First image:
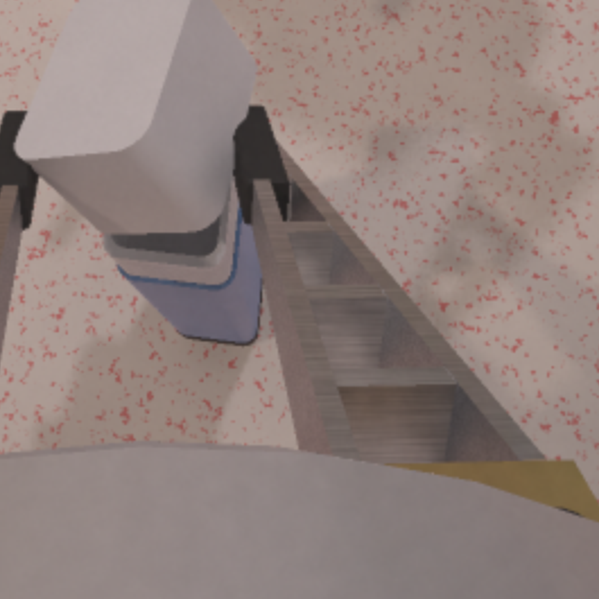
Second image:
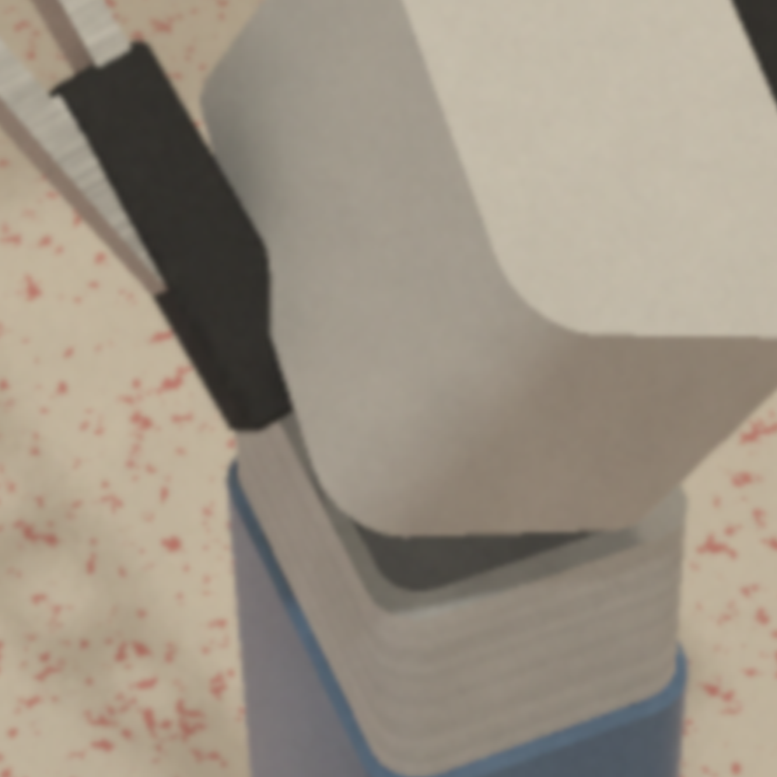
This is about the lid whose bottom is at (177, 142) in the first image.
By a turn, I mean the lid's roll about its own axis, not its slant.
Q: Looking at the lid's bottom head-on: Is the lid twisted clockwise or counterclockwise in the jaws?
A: Counterclockwise
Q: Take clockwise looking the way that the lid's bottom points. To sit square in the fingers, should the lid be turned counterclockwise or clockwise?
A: Counterclockwise
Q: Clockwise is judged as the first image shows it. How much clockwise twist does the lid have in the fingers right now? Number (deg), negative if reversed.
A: +20
